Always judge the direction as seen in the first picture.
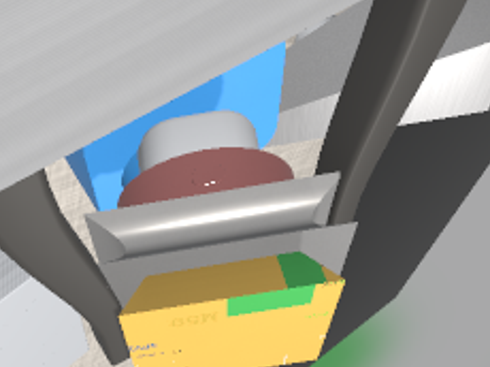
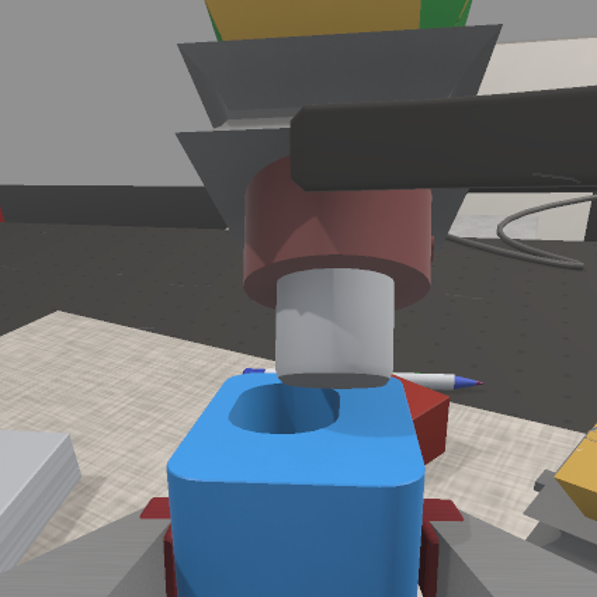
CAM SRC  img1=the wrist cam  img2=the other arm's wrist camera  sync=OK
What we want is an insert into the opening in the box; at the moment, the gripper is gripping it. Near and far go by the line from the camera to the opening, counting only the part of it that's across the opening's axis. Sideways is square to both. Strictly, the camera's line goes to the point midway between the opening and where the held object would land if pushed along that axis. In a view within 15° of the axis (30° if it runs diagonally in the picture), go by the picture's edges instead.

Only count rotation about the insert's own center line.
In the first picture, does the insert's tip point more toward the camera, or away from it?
Away
